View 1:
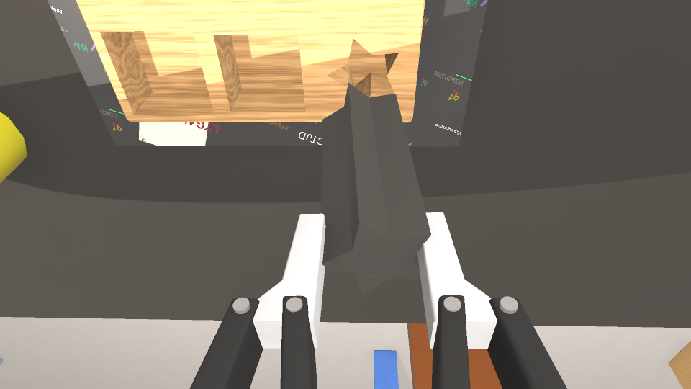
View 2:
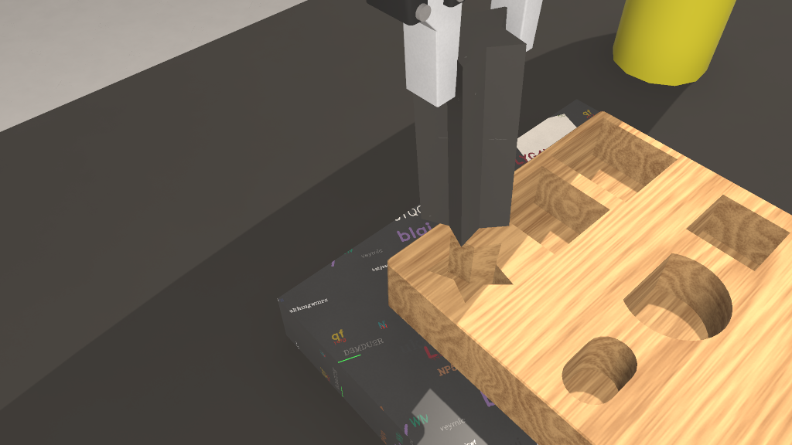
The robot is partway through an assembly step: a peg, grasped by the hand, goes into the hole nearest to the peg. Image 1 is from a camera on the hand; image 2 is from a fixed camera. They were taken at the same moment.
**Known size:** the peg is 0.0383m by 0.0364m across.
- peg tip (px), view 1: [362, 116]
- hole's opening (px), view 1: [365, 75]
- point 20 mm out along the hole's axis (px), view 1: [365, 92]
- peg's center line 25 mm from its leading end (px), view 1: [366, 146]
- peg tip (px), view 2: [466, 211]
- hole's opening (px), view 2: [471, 266]
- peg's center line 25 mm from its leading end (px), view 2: [466, 171]
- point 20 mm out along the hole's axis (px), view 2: [475, 238]
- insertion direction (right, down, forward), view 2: [0.00, 0.67, 0.74]
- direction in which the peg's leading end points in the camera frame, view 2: [0.07, 0.65, 0.75]
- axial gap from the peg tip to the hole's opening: 30 mm
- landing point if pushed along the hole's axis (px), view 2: [461, 254]
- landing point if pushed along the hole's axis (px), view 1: [362, 89]
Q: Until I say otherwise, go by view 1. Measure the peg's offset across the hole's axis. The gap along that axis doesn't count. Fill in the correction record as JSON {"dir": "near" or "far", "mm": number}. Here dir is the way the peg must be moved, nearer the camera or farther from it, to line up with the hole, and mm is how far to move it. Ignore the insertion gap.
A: {"dir": "near", "mm": 8}
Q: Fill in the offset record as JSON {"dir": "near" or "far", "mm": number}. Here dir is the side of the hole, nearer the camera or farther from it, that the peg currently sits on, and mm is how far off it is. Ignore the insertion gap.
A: {"dir": "far", "mm": 8}
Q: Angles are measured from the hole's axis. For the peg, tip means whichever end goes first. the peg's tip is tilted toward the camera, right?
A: yes
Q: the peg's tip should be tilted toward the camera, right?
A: no
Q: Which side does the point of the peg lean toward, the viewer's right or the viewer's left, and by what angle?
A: The viewer's left, 3.8°
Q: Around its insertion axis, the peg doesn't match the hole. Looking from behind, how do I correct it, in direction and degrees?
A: Clockwise by 2.1°
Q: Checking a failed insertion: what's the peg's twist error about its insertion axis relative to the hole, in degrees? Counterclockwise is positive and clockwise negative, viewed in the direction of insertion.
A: 2.1°
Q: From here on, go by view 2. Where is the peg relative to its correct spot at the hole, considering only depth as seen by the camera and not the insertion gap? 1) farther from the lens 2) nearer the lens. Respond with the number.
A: 1
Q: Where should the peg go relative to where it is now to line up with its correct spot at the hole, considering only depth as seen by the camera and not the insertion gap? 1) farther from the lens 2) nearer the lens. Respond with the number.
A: 2
